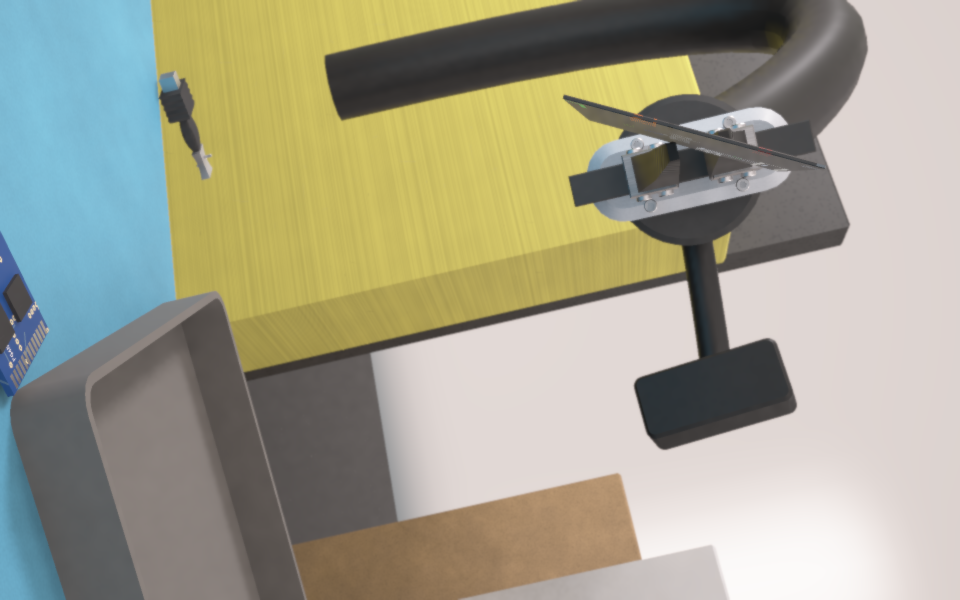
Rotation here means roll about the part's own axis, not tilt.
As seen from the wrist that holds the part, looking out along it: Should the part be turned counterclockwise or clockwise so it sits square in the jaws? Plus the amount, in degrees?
28.7 degrees clockwise
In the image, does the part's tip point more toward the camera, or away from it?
toward
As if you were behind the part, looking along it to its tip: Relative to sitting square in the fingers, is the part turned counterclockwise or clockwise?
counterclockwise
